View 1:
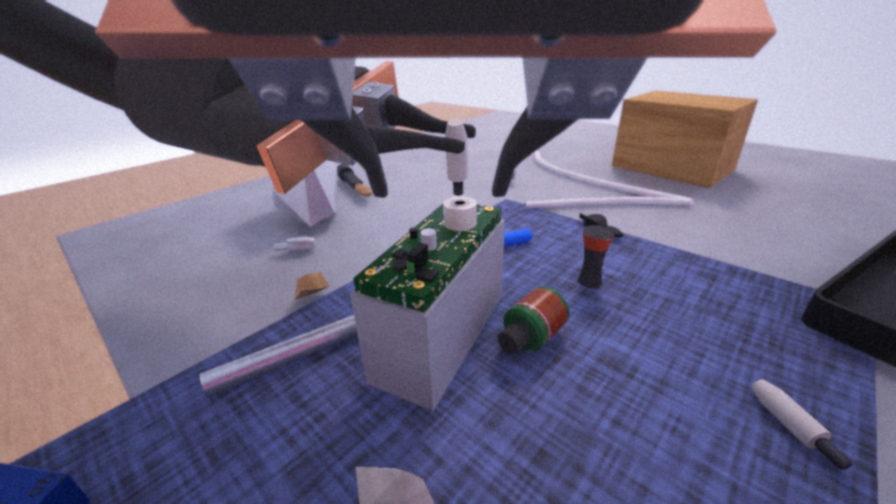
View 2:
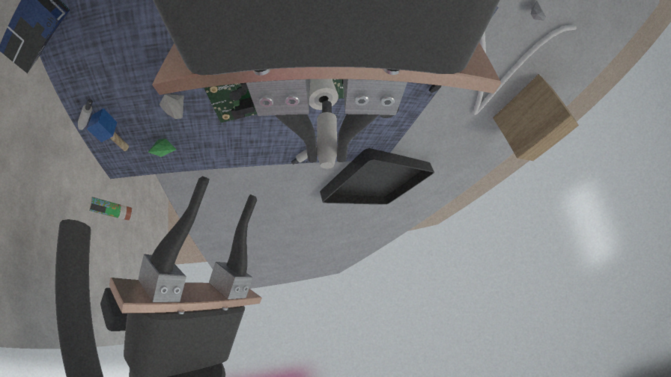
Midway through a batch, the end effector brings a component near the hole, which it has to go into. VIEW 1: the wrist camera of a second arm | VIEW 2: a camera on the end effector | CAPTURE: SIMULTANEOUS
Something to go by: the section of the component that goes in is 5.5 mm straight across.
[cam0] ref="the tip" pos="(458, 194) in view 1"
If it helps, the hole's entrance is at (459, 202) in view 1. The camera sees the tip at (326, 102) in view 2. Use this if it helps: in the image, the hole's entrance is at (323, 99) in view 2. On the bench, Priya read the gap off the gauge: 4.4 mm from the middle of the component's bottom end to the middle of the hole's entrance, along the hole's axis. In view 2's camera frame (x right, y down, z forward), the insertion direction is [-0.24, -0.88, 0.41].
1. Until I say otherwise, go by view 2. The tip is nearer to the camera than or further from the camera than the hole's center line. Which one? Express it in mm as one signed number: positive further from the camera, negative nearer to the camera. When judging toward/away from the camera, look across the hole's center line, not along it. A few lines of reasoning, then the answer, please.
View 2: tip at (326, 102), hole at (323, 99)
View 1: tip at (458, 194), hole at (459, 202)
Let g be the gap along the axis, d the offset away from view 2's camera, and s the offset to the right in view 2
s ≈ 1.1 mm
In view 2 it looks 2.5 mm out along the axis: 0.72 g + 0.7 d = 2.5
In view 1 it looks -0.7 mm across the axis (right is positive): 0.98 d + 0.21 s = -0.7
Solving: g = 4.4 mm, d = -1.0 mm
=> -1.0

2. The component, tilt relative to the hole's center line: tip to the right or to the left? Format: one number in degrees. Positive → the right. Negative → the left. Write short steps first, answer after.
Tip at (326, 102)
30 mm back along its center line: (327, 148)
If it were straight, that would be at (340, 144)
The difference has a component of 14.4 px to the left
At about 2.0 px/mm, that's 14.4 / 2.0 = 7.2 mm
Its rear end leans asin(7.2 / 30) = 14° that way, so its tip points to the right
=> 14

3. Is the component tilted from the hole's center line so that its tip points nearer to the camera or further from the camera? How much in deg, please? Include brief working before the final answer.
Tip at (326, 102)
30 mm back along its center line: (327, 148)
If it were straight, that would be at (340, 144)
The difference has a component of 0.8 px further from the camera
At about 1.11 px/mm, that's 0.8 / 1.11 = 0.7 mm
Its rear end leans asin(0.7 / 30) = 1° that way, so its tip points nearer to the camera
=> Nearer, 1 deg

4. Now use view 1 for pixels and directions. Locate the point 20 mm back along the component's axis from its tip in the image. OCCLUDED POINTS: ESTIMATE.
(456, 160)

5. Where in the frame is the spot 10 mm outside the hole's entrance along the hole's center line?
(459, 184)

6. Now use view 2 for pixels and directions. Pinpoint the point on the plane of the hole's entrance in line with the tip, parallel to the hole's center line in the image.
(325, 97)

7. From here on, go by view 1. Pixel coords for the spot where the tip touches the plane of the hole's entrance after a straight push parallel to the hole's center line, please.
(458, 201)
